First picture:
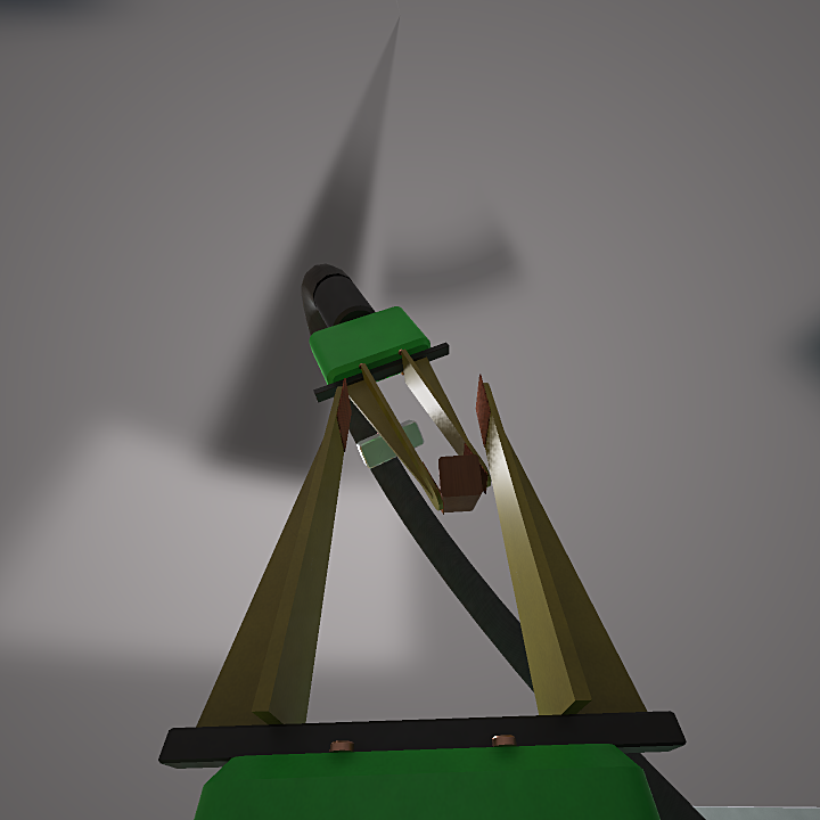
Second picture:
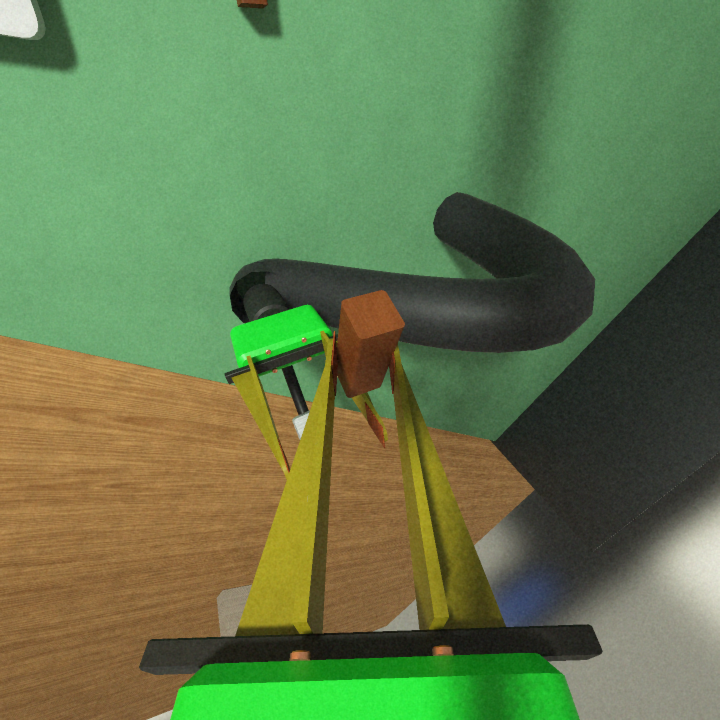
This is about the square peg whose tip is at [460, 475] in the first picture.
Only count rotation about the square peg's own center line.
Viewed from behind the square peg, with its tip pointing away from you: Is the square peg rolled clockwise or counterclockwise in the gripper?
Counterclockwise
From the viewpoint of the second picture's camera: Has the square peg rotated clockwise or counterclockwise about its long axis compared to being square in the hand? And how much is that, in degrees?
22.5° counterclockwise
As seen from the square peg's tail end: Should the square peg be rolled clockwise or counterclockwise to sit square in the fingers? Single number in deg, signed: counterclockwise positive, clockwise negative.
-22.5
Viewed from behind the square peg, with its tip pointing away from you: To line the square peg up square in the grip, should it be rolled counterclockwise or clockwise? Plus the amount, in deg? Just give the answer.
22.5° clockwise
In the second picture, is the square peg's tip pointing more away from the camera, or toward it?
Away
